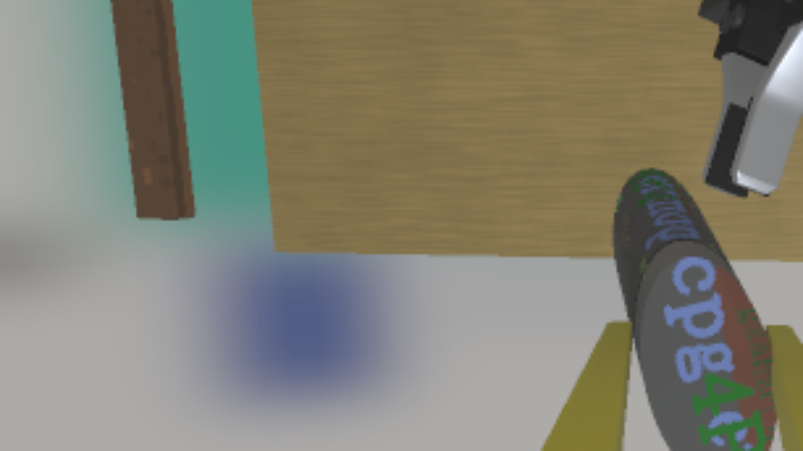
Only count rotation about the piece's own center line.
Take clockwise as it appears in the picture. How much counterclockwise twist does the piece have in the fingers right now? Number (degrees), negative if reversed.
13

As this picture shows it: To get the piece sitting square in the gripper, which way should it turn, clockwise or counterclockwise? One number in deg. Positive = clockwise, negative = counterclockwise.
13

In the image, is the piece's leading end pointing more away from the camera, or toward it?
Away

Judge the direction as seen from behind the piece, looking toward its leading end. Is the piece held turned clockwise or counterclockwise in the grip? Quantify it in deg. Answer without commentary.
13° counterclockwise

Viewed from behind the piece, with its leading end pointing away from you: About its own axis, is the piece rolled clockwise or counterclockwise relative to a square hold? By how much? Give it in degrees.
13° counterclockwise
